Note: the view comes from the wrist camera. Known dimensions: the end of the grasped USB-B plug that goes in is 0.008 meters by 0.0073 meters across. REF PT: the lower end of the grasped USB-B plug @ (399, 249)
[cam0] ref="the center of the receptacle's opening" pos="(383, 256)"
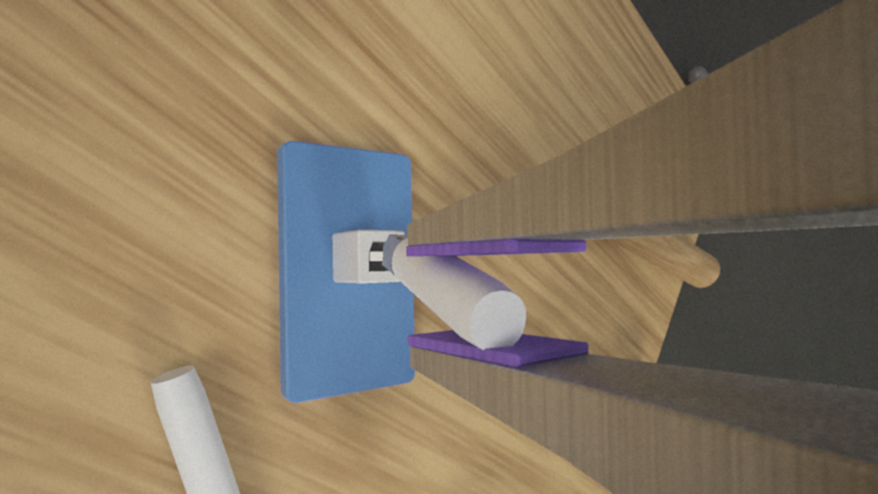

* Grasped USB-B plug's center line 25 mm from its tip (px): (433, 274)
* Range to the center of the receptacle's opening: 13.8 cm

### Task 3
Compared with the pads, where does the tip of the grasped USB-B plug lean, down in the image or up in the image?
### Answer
Up
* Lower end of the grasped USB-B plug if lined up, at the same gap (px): (403, 255)
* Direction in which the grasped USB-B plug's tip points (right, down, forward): [-0.34, -0.20, 0.92]

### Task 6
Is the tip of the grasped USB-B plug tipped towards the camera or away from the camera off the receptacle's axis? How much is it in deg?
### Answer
Away, 17°

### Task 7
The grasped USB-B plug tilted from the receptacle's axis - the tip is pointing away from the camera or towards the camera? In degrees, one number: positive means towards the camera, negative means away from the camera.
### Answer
-17

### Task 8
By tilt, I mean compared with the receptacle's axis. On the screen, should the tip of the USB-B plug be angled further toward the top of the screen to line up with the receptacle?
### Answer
No

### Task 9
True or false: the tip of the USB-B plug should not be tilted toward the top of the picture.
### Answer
True
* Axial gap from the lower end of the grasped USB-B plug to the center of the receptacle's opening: 9.7 mm
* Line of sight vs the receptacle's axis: 31°

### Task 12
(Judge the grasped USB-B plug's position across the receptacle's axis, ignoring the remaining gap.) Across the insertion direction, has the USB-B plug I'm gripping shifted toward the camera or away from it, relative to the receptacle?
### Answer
It has shifted toward the camera.

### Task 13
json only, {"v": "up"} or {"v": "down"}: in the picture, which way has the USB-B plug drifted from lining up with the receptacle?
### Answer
{"v": "up"}

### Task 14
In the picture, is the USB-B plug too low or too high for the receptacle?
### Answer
It's too high in the picture.
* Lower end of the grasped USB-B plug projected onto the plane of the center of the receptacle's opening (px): (378, 250)
